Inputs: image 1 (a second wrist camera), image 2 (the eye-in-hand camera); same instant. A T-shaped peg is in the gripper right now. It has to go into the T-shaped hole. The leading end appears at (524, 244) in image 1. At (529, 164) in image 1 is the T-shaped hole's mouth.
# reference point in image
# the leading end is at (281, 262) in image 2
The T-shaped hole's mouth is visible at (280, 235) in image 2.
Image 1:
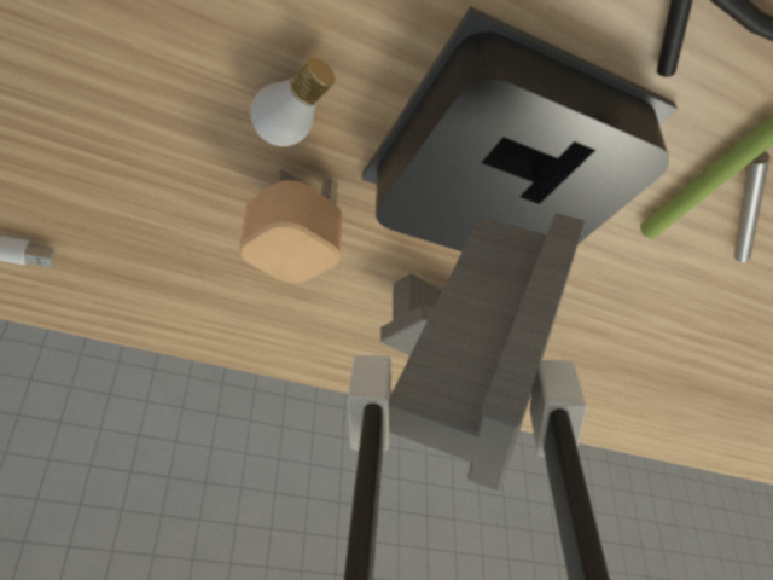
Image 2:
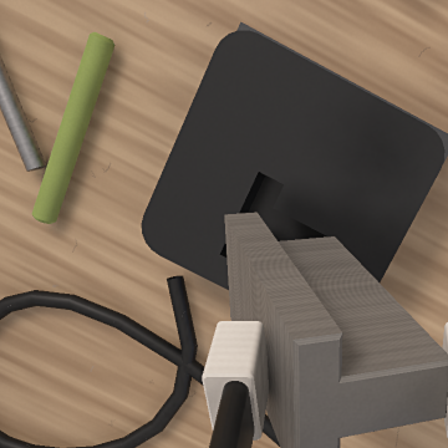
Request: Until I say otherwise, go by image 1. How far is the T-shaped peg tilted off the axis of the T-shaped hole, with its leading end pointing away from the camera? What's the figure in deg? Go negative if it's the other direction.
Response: 16

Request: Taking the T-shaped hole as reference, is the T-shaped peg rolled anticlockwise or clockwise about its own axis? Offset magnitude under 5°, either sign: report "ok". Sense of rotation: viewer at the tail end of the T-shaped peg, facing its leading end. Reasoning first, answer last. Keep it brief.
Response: Across its leading end, its midline runs from (479, 232) to (571, 256)
Matched to the T-shaped hole, that would run from (487, 217) to (561, 271)
So it's rolled about 27° anticlockwise
So: Anticlockwise

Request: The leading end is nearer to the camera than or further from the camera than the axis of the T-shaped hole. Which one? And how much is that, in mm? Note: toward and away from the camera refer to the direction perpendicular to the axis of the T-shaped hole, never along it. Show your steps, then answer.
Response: Leading end at (524, 244), T-shaped hole at (529, 164)
Gap along the axis ≈ 38.9 mm
Pushed straight in, it lands at (514, 159)
Its miss has a component of 8.0 px nearer to the camera
Scale that way ≈ 1.88 px/mm
Offset = 8.0 / 1.88 = 4.3 mm
So: Nearer, 4.3 mm

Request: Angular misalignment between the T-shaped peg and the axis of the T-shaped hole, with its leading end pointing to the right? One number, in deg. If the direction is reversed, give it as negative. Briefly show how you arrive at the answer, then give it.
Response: Leading end at (524, 244)
50 mm back along its center line: (481, 352)
If it were straight, that would be at (541, 381)
The difference has a component of 54.7 px to the left
At about 3.51 px/mm, that's 54.7 / 3.51 = 15.6 mm
Its tail end leans asin(15.6 / 50) = 18° that way, so its leading end points to the right
So: 18
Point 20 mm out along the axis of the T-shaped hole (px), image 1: (535, 206)
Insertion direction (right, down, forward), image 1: [0.02, -0.84, 0.54]
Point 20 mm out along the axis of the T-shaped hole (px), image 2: (271, 243)
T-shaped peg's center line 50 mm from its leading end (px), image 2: (330, 335)
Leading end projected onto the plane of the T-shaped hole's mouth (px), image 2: (297, 243)

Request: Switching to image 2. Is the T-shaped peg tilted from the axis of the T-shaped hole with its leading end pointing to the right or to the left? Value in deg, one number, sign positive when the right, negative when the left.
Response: -21

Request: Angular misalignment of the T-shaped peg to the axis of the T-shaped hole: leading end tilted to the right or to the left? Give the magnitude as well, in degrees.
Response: Left, 21°
